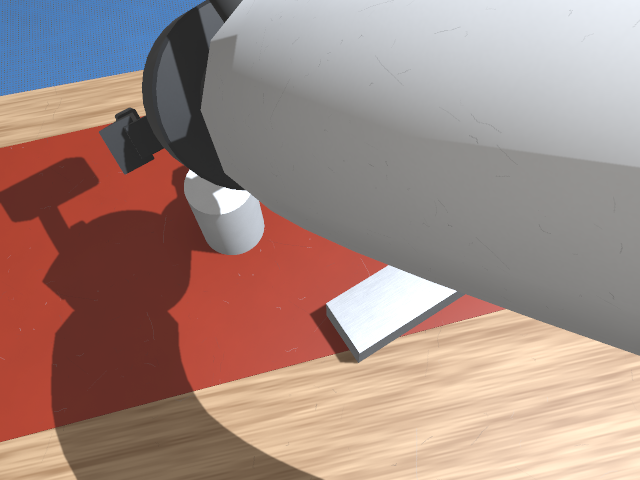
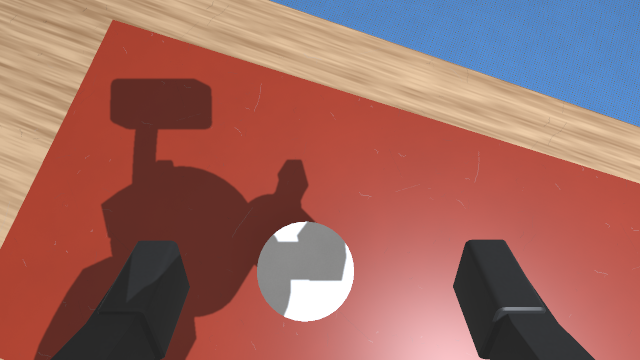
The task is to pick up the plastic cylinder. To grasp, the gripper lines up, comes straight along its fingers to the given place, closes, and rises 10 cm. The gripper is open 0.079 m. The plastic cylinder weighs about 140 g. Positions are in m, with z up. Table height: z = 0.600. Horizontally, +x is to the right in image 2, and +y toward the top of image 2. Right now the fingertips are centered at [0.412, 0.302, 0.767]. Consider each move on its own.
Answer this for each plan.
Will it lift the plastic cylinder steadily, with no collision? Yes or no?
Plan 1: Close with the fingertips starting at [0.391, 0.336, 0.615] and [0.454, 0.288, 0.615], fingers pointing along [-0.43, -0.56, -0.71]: No
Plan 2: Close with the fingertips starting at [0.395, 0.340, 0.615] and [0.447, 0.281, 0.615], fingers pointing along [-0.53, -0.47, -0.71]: No
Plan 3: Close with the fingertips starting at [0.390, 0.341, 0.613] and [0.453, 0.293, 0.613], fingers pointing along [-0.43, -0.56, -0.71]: No
